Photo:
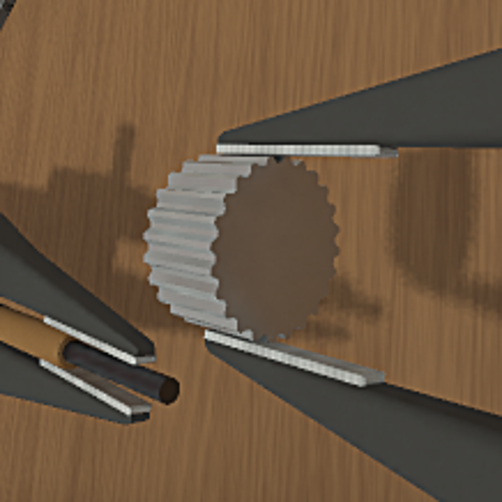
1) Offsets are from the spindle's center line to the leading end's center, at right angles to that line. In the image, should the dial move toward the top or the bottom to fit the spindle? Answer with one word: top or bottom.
bottom
